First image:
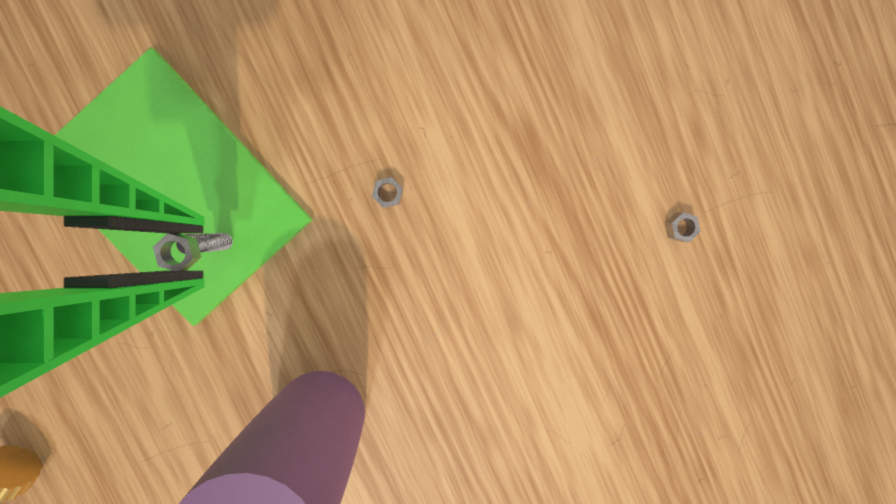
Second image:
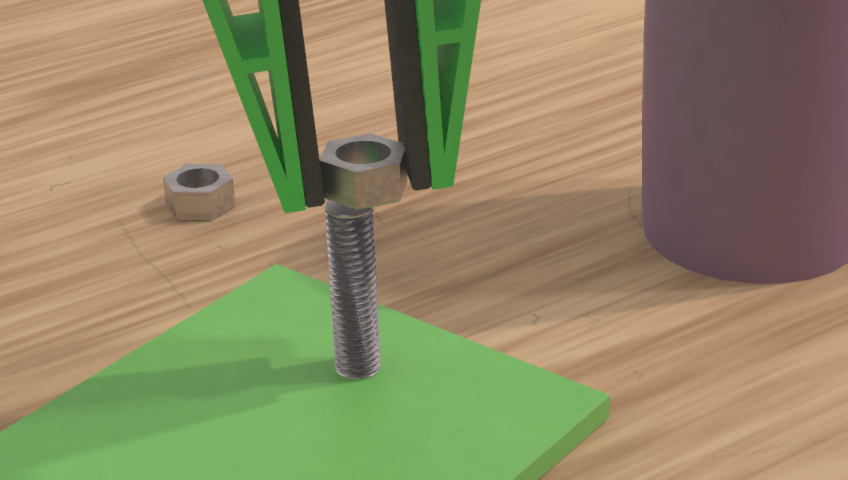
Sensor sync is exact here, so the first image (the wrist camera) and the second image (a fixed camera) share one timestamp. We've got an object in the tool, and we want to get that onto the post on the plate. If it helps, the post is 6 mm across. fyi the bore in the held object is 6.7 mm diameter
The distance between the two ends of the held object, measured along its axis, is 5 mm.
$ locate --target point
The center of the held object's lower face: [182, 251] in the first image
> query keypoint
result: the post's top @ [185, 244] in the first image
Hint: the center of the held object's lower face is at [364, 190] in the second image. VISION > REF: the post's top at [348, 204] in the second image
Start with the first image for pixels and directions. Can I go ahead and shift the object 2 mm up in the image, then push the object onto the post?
Yes. It's already straight, so go ahead.
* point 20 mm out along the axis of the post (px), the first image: [139, 247]
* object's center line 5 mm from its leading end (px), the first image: [173, 252]
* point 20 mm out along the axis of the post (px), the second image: [340, 50]
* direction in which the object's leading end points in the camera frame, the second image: [0.01, 0.89, 0.46]
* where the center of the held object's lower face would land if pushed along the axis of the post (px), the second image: [365, 202]
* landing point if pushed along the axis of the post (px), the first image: [186, 251]

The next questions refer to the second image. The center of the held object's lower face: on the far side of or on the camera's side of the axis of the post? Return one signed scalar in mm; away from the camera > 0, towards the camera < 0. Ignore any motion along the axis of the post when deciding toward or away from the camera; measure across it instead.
0
